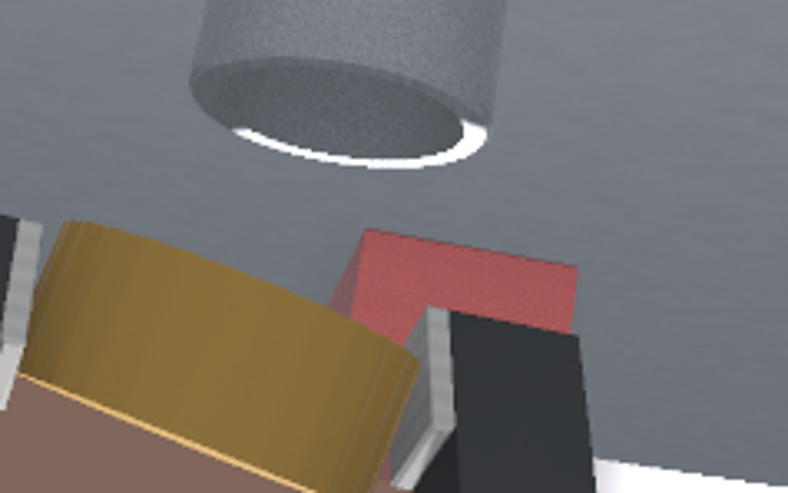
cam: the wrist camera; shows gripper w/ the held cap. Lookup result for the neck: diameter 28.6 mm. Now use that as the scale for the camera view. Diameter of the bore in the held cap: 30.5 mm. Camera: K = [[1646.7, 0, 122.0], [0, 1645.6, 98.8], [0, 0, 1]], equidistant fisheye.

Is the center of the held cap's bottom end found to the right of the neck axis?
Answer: no

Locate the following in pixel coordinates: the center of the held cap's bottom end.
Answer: (241,296)

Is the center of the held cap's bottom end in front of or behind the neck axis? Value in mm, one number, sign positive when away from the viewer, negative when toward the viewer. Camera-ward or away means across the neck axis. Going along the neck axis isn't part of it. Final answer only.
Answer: 7

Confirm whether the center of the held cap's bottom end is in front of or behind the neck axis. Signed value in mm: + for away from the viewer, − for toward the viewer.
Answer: 7

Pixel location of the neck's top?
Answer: (338,116)

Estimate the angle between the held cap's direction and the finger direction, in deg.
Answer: 38°

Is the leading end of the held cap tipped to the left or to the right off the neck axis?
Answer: right

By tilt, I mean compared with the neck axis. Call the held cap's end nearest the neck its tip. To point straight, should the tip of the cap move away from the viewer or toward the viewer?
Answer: away

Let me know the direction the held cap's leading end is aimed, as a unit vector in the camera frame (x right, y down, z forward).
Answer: [0.38, -0.90, 0.19]

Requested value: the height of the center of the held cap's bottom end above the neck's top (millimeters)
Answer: 17 mm
